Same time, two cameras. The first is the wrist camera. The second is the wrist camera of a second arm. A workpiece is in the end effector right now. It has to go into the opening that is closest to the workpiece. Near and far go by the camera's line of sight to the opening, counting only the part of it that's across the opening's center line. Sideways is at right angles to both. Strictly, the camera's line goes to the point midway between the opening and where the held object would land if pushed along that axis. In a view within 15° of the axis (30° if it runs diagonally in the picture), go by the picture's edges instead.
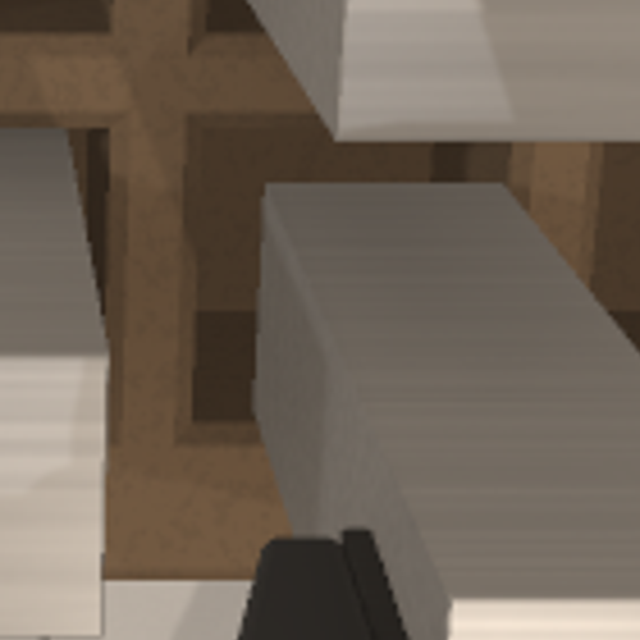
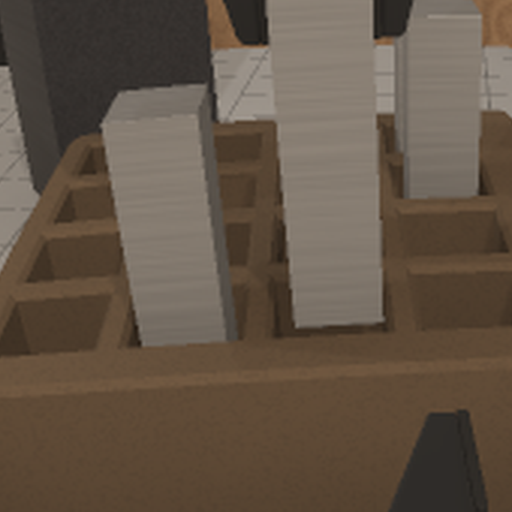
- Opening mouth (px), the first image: [351, 283]
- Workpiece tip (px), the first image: [375, 298]
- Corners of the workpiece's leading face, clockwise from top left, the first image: [264, 182], [502, 183], [482, 409], [253, 408]
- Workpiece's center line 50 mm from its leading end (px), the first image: [498, 534]
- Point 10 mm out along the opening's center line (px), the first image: [370, 319]
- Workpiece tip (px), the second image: [338, 302]
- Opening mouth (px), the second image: [329, 300]
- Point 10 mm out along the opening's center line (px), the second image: [326, 260]
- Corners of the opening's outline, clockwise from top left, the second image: [275, 276], [381, 270], [388, 328], [272, 334]
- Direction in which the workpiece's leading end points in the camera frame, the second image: [0.03, 0.76, 0.65]
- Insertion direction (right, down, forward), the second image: [0.03, 0.77, 0.64]
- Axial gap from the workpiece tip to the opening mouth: 0.3 mm
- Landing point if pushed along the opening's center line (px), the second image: [338, 303]
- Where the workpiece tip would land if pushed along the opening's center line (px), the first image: [375, 297]

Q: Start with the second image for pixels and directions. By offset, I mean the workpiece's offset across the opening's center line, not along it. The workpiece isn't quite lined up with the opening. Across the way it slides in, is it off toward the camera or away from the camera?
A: toward

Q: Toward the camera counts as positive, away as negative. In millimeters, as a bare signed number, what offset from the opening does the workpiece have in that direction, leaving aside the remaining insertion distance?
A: 1.2

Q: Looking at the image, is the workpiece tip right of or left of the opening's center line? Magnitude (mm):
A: Right, 1.9 mm

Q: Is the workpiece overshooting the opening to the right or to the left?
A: right

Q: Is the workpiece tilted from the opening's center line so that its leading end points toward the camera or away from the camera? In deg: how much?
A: 0 degrees

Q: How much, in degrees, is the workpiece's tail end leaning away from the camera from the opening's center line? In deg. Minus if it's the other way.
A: 0
